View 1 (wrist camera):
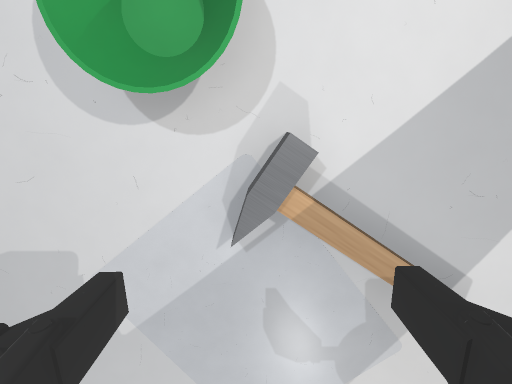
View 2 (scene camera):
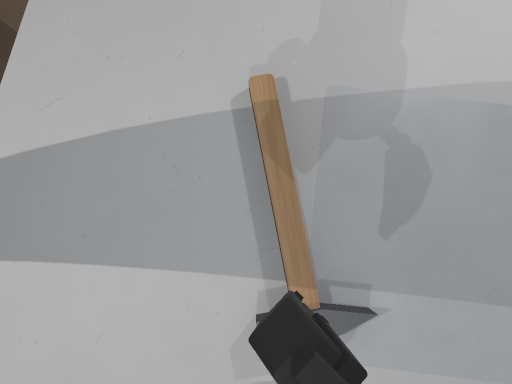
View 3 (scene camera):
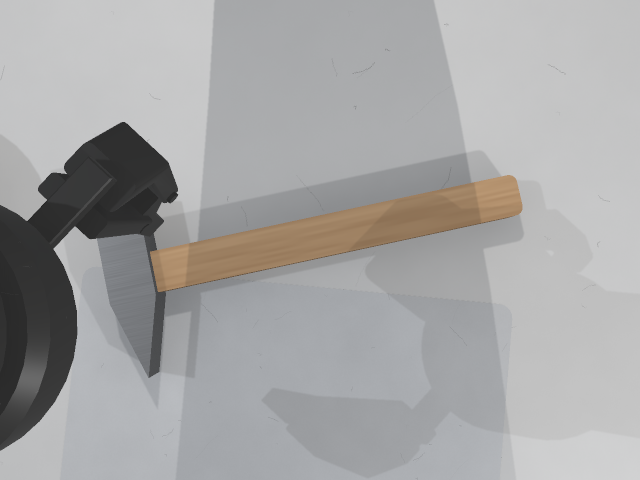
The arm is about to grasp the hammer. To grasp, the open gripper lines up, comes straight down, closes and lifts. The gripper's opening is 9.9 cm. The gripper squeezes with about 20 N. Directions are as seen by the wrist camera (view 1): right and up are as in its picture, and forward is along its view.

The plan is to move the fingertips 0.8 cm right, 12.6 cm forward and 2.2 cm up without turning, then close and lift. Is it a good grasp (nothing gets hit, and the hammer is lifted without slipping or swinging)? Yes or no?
No
